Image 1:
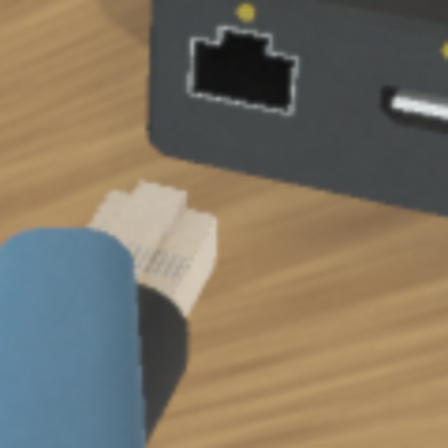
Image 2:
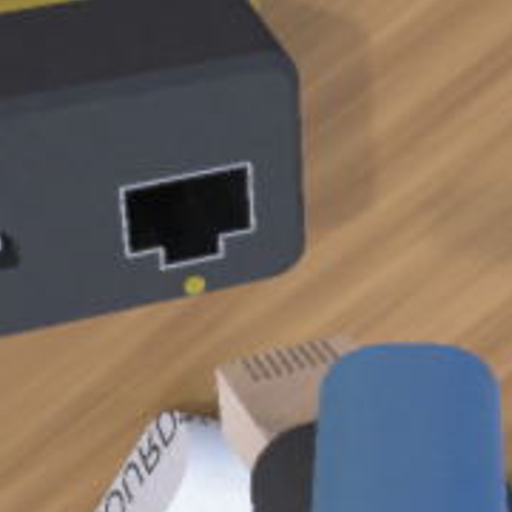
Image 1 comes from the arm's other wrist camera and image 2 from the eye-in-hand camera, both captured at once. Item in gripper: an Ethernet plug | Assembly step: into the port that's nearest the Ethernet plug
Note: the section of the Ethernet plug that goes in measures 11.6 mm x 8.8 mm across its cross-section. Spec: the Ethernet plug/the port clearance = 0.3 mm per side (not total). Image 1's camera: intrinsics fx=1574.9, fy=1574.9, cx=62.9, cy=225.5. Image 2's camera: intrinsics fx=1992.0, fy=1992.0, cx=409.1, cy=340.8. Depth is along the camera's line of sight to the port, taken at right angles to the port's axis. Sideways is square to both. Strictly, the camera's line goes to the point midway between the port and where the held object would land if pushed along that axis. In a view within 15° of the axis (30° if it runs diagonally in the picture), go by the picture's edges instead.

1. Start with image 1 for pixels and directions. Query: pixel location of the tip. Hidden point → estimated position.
[164, 225]
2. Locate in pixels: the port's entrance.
[241, 75]
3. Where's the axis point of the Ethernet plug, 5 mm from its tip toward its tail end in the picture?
[146, 255]
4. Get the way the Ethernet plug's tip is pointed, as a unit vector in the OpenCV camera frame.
[0.40, -0.61, 0.68]
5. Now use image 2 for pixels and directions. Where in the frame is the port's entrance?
[188, 209]
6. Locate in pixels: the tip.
[283, 381]
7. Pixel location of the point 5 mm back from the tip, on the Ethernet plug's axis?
[305, 410]
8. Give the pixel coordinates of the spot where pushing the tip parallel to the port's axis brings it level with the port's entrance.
[182, 200]
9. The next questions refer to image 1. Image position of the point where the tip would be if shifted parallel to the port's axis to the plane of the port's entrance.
[245, 84]
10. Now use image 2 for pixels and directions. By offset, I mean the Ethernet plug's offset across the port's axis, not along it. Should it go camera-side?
No.
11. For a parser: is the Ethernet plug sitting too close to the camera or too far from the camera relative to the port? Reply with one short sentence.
It is too close to the camera.
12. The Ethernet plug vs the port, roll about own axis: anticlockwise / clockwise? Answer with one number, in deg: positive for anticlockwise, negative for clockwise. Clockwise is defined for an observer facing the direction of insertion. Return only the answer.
0.0
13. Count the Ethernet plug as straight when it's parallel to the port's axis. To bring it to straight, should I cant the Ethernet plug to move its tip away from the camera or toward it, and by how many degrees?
Tip toward the camera, 3.9°
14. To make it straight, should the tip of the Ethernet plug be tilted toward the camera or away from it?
The tip should be tilted 3.9° toward the camera.
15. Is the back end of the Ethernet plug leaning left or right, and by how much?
Right, 4.1°
